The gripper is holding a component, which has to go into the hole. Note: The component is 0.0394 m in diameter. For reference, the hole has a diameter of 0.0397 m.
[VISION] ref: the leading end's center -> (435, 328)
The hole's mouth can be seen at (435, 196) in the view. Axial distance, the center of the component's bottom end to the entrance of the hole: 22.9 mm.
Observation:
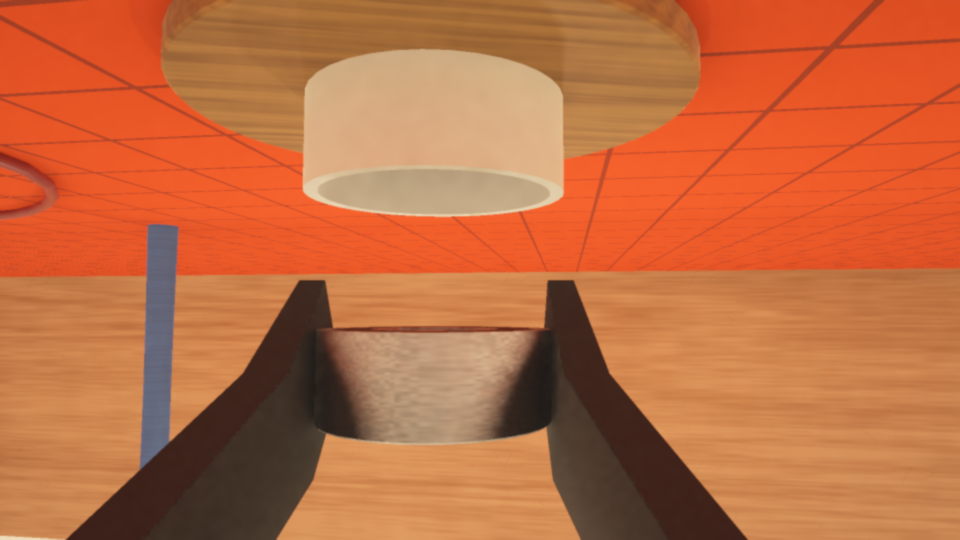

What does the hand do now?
It's lined up and straight, so push it straight in.
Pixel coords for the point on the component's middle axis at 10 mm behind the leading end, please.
(434, 387)
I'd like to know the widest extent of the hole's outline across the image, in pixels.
232
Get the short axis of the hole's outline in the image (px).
45
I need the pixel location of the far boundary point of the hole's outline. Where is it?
(435, 214)
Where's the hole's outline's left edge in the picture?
(319, 194)
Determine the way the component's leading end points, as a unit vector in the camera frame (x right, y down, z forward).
[0.00, -1.00, 0.07]
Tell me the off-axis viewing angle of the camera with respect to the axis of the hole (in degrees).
79
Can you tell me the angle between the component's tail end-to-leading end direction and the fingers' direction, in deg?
53
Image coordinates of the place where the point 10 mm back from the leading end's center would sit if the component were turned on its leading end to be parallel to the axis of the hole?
(434, 387)
